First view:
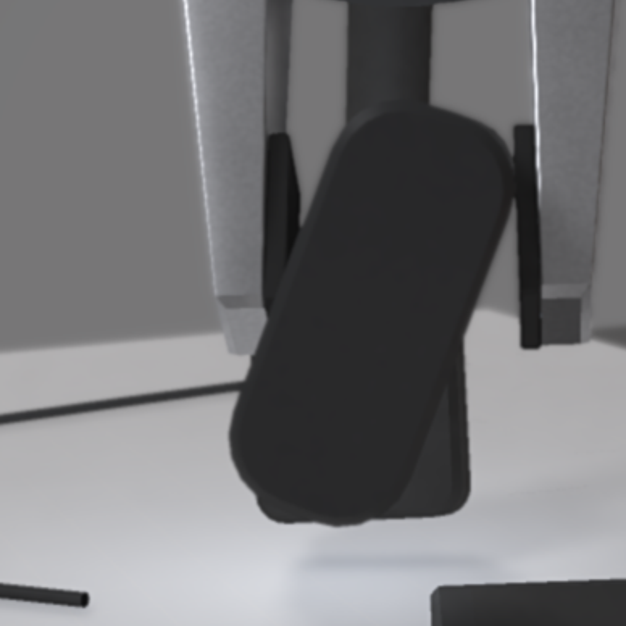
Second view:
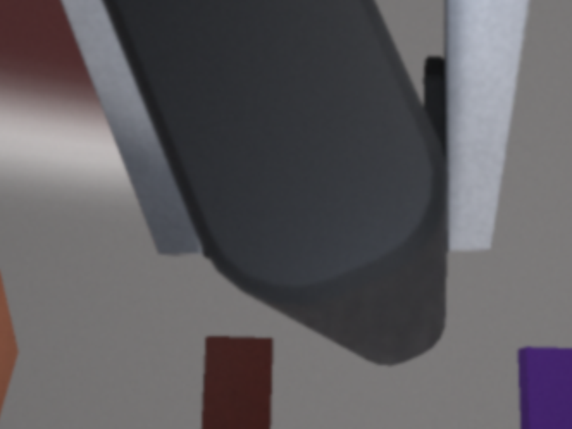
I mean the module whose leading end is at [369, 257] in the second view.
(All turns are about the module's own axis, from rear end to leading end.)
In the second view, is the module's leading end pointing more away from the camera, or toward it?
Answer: away

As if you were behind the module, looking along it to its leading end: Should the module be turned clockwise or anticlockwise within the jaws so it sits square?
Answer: clockwise

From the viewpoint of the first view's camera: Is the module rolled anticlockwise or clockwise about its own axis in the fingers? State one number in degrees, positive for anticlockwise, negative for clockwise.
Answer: -23

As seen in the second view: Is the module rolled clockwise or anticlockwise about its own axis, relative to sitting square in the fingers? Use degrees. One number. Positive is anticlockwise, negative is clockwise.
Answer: +23
